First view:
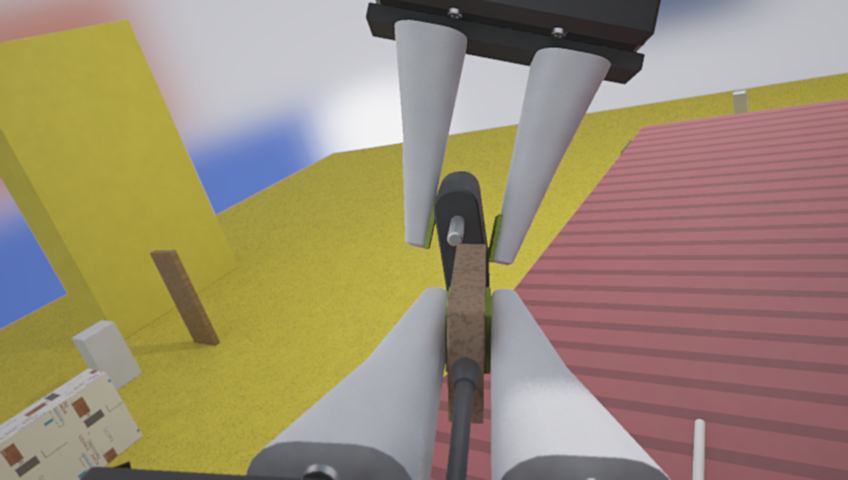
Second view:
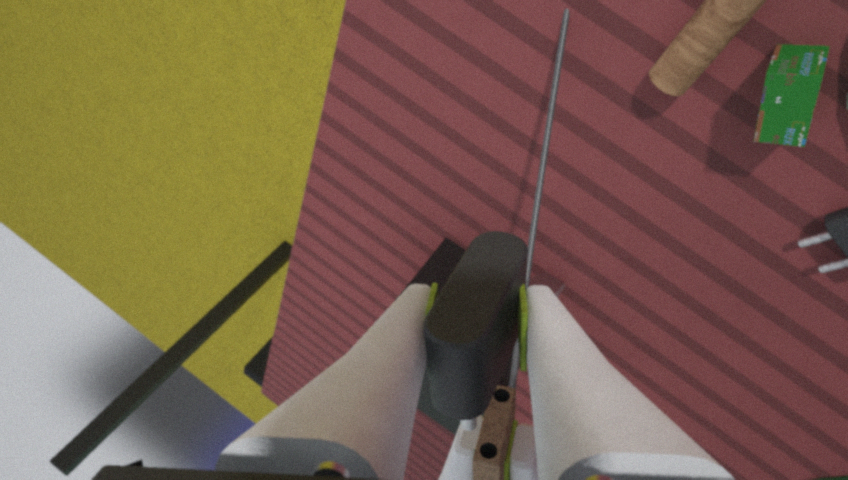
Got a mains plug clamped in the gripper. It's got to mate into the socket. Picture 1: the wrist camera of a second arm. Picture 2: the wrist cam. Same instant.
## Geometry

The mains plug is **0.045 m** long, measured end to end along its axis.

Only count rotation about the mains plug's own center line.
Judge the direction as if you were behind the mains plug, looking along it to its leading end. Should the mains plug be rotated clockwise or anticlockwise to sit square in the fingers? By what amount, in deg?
anticlockwise, 19°

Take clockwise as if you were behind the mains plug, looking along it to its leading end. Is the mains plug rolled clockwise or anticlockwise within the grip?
clockwise
